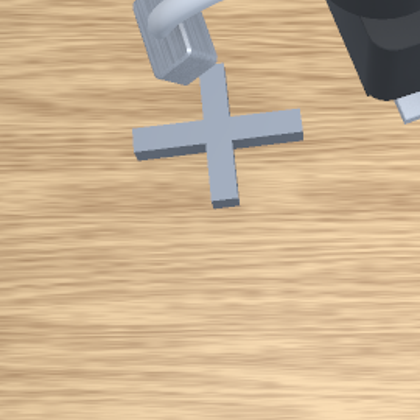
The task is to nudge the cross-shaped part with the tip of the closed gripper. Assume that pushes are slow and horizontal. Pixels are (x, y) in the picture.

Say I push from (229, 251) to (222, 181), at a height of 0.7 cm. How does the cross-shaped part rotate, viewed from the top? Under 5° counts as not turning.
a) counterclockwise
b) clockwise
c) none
c
